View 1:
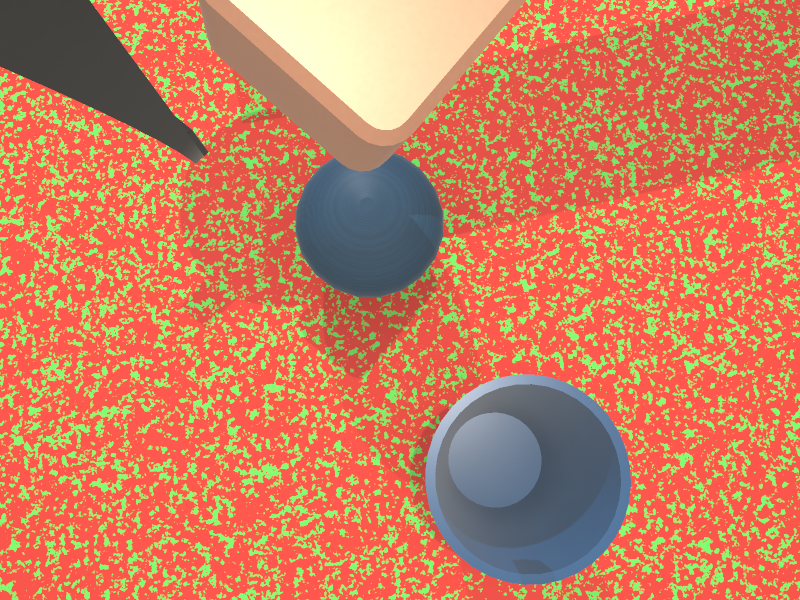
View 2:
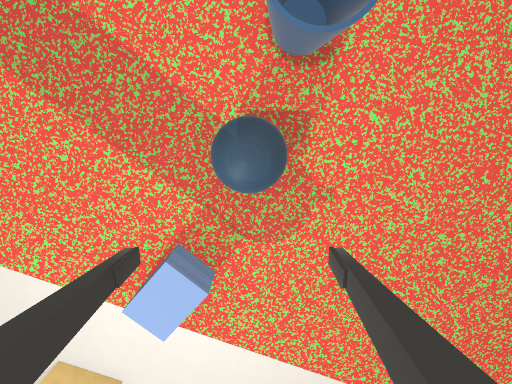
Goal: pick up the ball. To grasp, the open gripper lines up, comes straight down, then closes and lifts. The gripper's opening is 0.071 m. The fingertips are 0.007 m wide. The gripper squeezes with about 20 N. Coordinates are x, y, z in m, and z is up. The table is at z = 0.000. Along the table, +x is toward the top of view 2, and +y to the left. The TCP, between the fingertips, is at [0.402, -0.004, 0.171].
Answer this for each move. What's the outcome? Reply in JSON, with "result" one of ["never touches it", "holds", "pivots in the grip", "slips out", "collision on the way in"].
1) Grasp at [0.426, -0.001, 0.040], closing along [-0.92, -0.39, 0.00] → {"result": "holds"}
